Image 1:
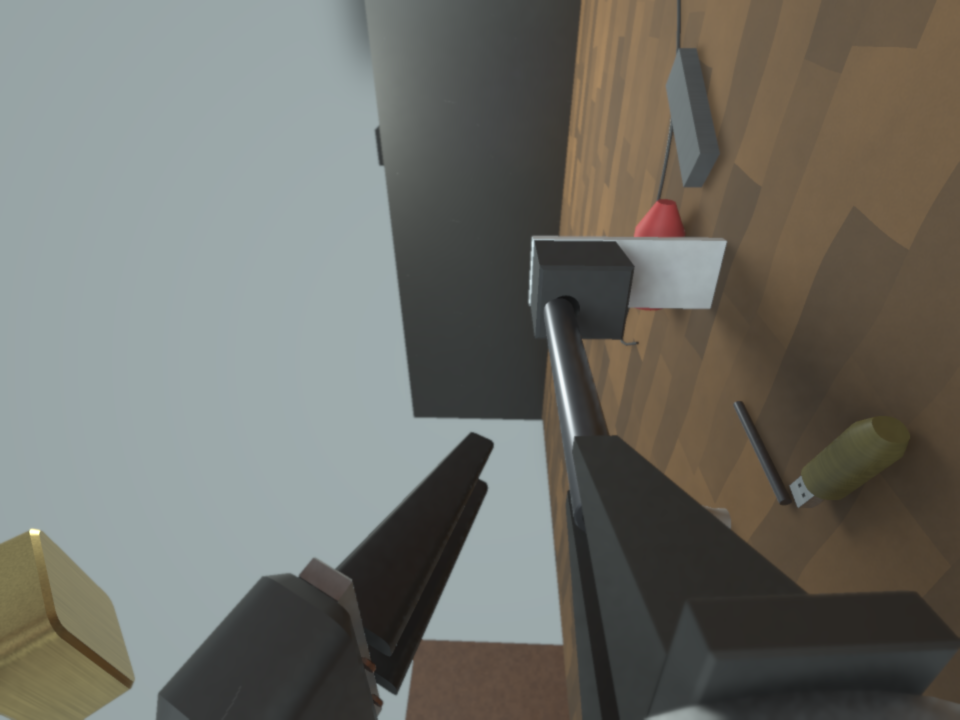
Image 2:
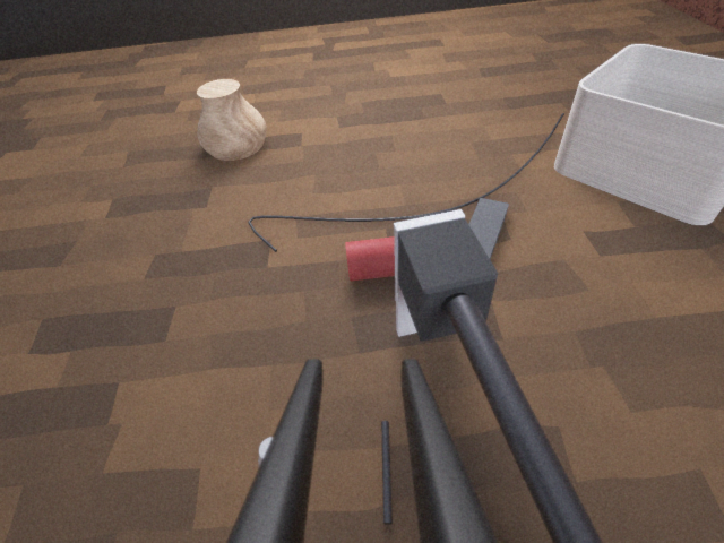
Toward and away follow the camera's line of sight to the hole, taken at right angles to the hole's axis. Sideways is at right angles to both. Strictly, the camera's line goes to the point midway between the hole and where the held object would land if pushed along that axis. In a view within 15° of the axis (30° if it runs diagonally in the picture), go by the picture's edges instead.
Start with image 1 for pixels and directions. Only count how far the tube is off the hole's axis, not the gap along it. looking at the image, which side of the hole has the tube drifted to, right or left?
left
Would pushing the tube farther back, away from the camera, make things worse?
No
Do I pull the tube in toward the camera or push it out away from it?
Push it out away from the camera, 1 mm.
